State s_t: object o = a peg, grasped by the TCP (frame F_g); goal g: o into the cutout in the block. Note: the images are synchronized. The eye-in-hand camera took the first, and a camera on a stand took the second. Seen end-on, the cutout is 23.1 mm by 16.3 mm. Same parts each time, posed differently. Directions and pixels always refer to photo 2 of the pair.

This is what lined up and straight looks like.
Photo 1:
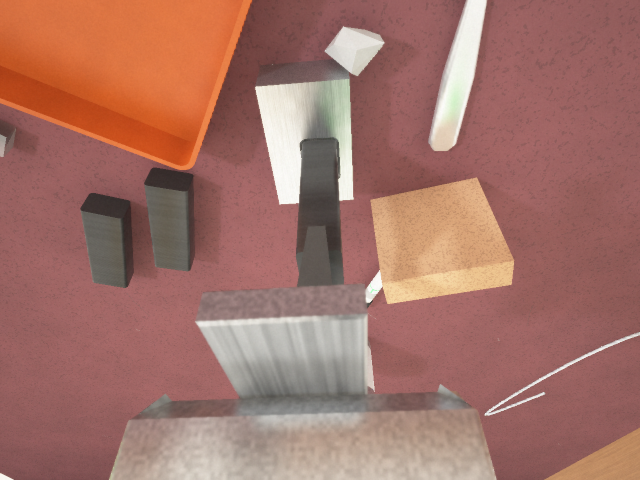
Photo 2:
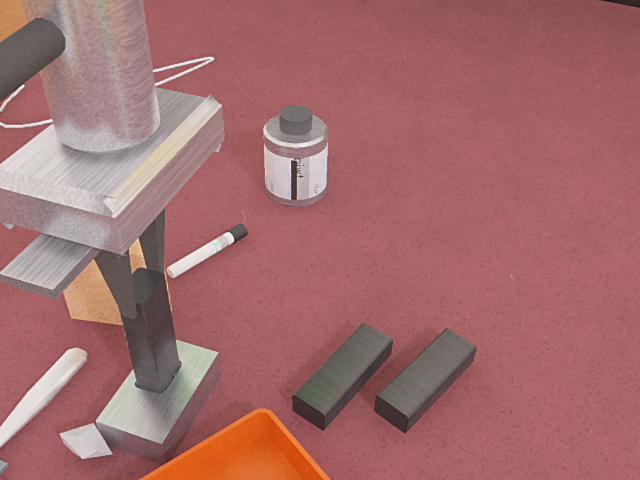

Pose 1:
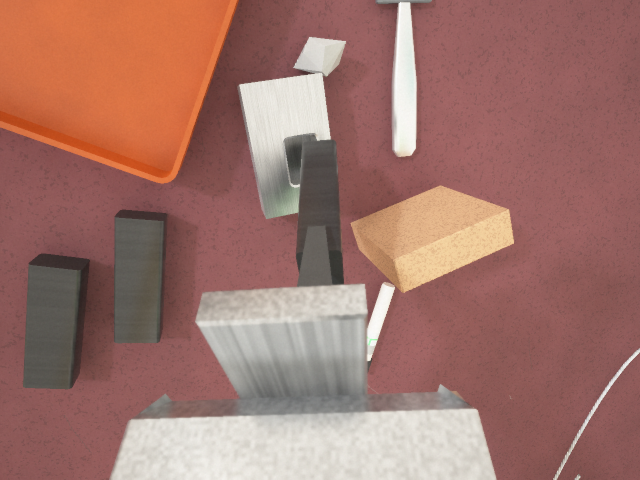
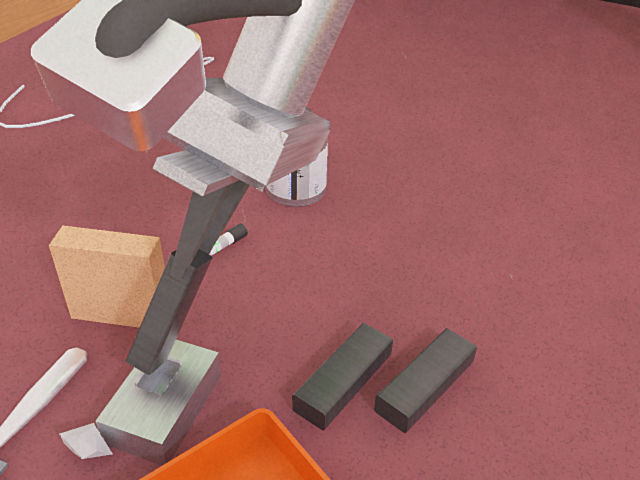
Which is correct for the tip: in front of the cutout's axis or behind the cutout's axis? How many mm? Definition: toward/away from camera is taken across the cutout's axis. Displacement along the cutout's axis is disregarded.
4 mm behind
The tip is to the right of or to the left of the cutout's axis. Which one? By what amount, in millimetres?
5 mm left
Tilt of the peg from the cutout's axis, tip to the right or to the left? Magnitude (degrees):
29° left

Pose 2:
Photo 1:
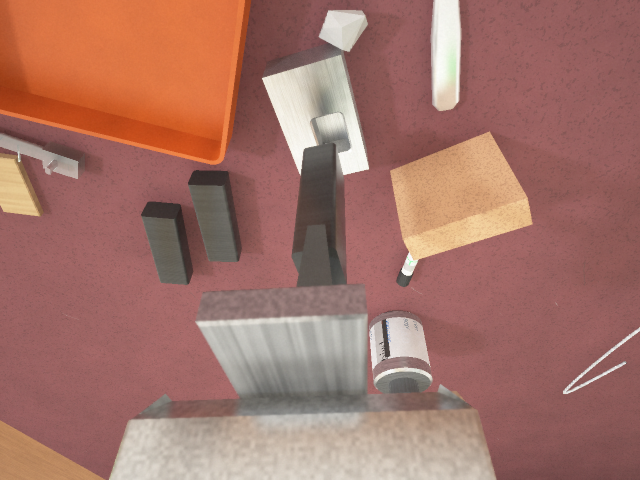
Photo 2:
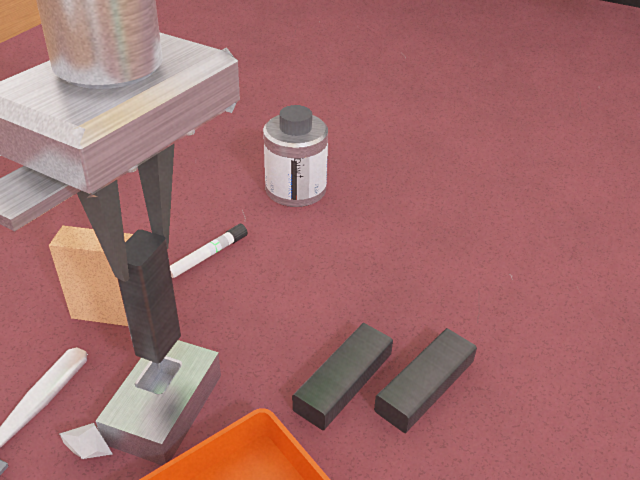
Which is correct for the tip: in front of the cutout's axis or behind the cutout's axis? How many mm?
2 mm in front
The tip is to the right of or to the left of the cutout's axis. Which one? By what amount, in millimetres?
3 mm right
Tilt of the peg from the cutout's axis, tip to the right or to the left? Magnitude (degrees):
0°

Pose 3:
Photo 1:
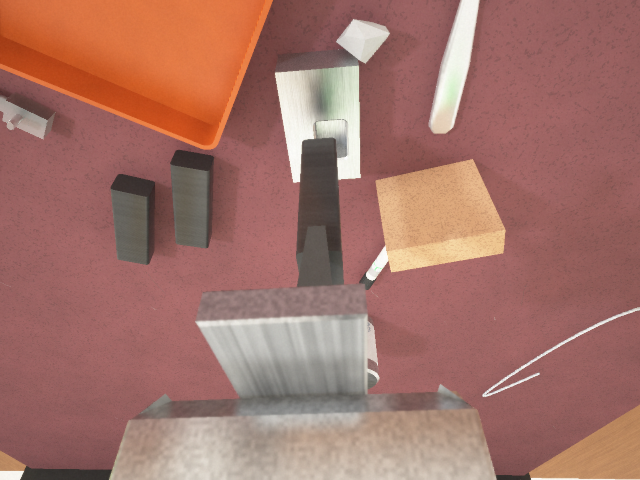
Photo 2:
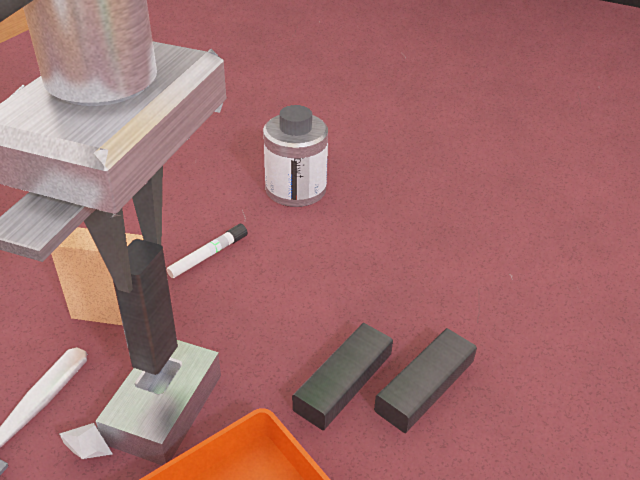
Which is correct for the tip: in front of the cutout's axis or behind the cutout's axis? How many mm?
8 mm in front
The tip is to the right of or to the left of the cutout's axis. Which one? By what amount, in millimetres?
0 mm
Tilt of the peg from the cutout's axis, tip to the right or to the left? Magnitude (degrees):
1° left

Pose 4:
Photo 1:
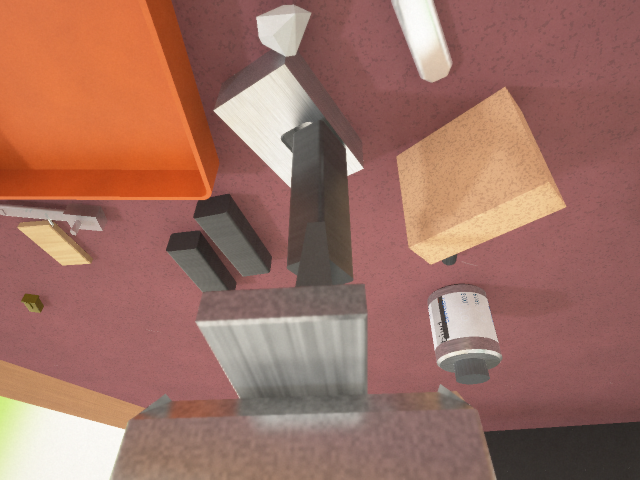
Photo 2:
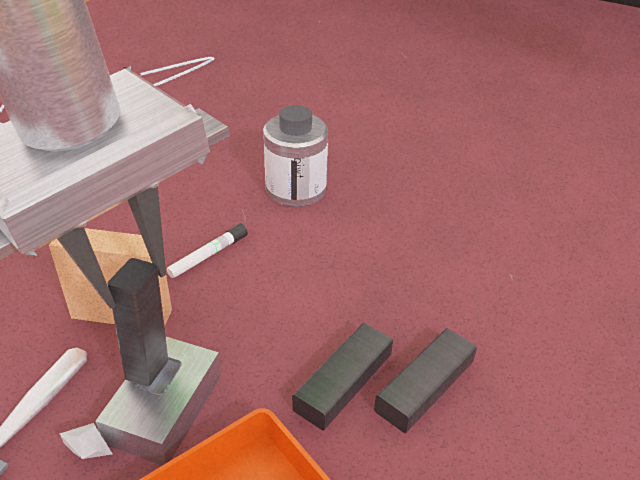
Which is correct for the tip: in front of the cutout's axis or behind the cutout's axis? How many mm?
4 mm behind
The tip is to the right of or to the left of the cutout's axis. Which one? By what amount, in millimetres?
6 mm left
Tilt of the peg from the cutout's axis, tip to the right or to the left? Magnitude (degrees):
2° left
